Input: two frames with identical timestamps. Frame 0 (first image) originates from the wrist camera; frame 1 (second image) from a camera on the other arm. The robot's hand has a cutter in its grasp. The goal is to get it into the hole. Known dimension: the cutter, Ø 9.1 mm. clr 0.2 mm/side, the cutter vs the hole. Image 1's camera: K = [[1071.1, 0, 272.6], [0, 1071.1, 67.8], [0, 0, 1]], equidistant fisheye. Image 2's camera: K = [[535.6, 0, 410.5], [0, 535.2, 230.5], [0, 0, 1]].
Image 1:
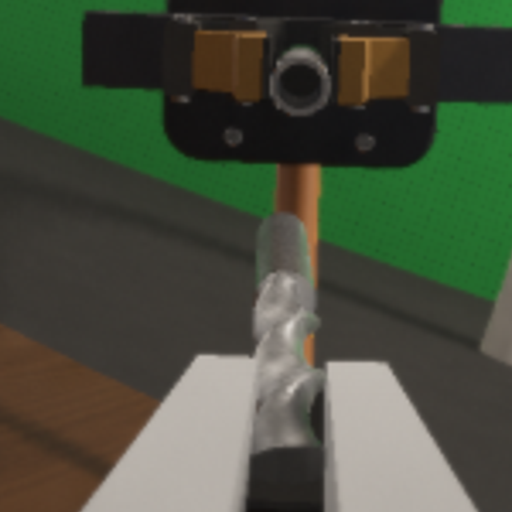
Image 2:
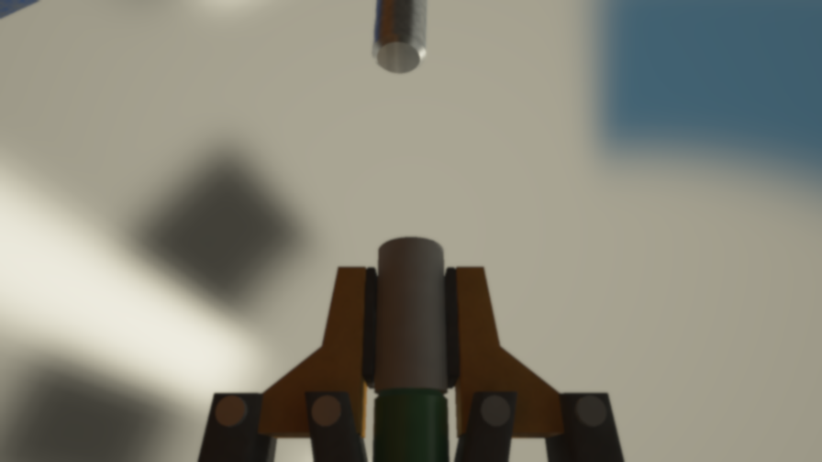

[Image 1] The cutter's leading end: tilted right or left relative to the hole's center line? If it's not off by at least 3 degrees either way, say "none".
none
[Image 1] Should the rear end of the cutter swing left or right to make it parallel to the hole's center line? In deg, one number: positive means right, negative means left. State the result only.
-2
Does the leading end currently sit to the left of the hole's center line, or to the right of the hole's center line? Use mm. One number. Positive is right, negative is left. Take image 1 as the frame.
-3
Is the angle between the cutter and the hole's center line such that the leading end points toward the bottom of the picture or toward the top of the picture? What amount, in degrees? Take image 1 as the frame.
down, 1 degree
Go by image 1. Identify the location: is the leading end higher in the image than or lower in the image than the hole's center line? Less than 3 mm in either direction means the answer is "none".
lower
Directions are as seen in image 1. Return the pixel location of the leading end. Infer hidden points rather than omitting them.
(282, 235)
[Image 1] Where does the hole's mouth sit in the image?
(299, 86)
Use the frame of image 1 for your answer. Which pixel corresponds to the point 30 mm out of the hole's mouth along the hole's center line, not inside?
(298, 101)
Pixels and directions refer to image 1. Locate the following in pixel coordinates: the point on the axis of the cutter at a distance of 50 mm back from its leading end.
(285, 309)
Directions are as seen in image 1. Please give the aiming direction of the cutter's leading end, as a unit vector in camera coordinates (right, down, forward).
[0.00, -0.06, 1.00]
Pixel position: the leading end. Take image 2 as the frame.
(398, 58)
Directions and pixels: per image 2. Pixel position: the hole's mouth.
(411, 249)
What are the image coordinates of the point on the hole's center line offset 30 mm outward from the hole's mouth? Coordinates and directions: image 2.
(411, 120)
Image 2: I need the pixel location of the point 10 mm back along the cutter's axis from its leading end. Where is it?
(401, 14)
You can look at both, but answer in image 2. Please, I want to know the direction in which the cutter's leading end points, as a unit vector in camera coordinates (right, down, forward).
[-0.03, 0.90, -0.43]
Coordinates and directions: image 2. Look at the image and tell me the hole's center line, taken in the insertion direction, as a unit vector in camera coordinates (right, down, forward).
[0.00, 0.91, -0.42]
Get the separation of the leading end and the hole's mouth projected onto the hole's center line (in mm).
24 mm
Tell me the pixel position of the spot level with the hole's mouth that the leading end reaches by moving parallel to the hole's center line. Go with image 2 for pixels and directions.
(396, 181)
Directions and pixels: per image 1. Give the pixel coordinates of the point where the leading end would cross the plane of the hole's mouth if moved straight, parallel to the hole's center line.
(284, 209)
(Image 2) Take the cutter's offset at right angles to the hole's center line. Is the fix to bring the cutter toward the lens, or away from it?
Away from the lens, 26 mm.
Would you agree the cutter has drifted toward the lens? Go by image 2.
Yes
